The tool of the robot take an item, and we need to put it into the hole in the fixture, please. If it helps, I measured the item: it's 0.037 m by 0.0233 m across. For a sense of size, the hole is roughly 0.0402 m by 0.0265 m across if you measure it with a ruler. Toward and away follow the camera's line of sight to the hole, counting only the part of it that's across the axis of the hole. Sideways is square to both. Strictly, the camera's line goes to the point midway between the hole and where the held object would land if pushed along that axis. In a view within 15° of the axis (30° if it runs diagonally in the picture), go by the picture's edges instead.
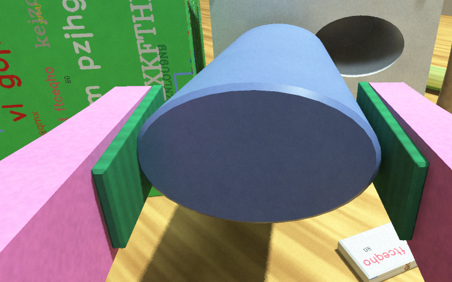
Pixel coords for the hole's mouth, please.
[357, 47]

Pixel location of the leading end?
[278, 53]

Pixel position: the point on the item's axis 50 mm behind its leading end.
[271, 83]

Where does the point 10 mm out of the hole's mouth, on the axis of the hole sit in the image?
[363, 54]

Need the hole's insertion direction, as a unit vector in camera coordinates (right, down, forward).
[-0.04, -0.47, 0.88]

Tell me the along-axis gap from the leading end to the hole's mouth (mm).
9.8 mm

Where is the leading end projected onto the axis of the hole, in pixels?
[363, 54]

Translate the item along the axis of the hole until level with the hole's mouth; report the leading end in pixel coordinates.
[277, 47]

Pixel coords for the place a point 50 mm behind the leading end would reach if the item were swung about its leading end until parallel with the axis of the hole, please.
[287, 106]

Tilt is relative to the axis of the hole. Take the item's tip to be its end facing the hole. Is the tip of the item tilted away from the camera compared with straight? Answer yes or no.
yes

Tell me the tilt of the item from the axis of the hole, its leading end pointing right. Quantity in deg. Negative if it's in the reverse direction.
0.5

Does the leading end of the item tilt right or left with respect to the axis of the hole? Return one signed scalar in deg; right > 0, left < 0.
0.5

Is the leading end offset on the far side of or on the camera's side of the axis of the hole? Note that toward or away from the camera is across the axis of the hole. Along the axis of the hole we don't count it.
Camera's side

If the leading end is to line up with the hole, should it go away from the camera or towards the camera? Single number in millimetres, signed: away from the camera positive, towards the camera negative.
17.3
